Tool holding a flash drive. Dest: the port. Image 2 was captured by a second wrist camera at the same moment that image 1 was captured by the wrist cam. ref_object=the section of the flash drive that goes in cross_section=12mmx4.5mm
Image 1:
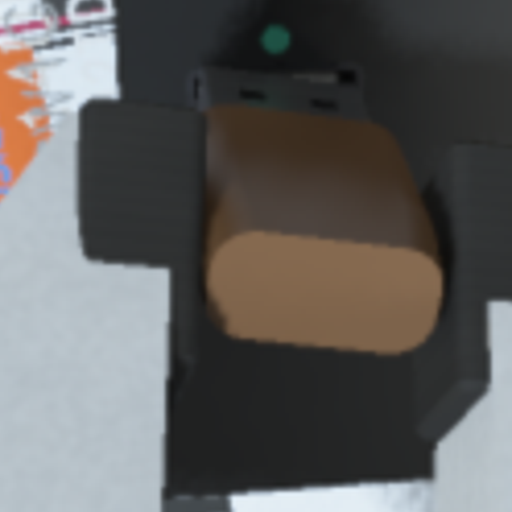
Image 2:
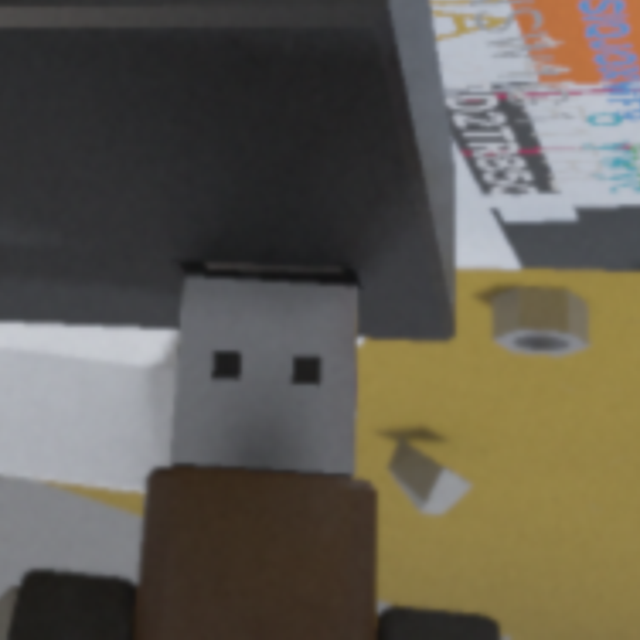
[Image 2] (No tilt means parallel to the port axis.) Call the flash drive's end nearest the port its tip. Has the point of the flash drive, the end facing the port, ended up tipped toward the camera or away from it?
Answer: Toward the camera

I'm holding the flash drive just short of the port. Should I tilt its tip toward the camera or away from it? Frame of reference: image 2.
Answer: Away from the camera.

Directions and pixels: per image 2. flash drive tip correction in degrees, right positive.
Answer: 2

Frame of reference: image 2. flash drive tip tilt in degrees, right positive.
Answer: -2
